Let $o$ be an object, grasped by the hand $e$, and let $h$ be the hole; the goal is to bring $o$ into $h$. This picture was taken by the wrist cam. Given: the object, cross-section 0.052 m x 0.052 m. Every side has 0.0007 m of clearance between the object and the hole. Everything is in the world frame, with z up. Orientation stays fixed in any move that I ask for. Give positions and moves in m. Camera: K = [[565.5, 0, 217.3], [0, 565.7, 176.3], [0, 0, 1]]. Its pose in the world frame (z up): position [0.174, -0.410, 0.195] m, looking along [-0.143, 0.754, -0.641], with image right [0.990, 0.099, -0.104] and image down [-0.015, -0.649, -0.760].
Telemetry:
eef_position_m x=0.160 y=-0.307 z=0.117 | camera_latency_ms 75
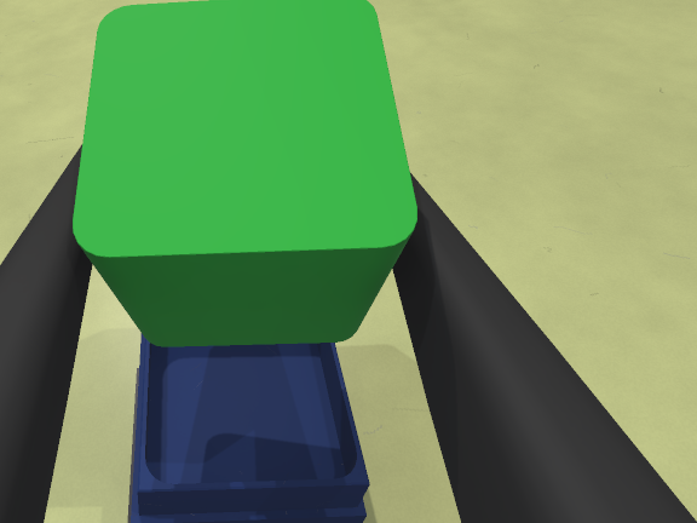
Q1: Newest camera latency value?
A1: 75 ms
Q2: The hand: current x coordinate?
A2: 0.160
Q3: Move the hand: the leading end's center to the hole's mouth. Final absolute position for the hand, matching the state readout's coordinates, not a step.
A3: x=0.158 y=-0.323 z=0.078
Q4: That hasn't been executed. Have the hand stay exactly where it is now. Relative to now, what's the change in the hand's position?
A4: x=0.000 y=0.000 z=0.000
